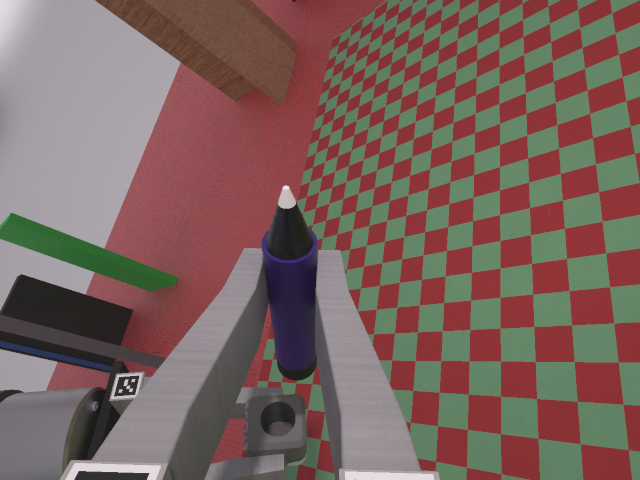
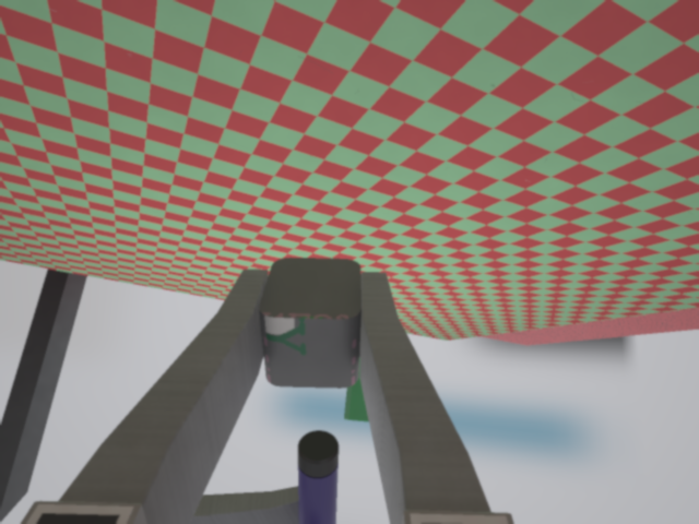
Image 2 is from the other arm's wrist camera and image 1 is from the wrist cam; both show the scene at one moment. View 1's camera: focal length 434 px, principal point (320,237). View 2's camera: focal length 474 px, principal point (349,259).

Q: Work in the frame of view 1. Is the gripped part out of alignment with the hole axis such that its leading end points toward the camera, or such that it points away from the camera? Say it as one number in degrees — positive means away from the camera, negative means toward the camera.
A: 1

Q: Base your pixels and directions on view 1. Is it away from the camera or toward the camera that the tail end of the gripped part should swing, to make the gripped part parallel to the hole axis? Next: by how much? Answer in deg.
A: away, 1°

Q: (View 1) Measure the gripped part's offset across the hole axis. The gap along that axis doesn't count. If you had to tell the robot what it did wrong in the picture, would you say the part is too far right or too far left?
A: I'd say it's too far right.

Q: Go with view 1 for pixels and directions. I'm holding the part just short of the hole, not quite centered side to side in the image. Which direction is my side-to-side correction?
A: Leftward.

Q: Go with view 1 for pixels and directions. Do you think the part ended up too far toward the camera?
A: Yes

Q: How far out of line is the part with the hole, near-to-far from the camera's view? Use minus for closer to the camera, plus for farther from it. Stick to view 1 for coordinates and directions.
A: -1.0 mm

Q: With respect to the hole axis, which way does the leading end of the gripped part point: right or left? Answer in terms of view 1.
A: right

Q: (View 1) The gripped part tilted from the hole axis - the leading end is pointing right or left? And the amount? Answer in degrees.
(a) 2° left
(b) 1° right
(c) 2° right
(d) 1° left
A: c
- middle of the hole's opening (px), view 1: (278,418)
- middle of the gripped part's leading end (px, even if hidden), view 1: (297,362)
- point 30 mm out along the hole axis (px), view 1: (276,393)
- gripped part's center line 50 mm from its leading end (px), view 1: (292,295)
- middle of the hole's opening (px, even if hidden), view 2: (316,353)
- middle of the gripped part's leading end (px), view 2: (318,444)
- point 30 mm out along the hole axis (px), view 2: (317,414)
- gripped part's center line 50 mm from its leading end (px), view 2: (317,517)
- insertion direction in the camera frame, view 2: [0.02, -0.86, -0.50]
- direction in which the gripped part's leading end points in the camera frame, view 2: [0.04, -0.88, -0.47]
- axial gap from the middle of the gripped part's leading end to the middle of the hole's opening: 60.1 mm
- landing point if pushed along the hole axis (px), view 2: (315,334)
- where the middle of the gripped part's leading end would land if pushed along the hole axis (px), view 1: (297,419)

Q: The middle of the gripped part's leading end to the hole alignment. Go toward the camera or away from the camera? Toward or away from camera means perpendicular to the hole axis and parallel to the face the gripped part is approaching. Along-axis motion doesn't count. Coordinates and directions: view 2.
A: toward
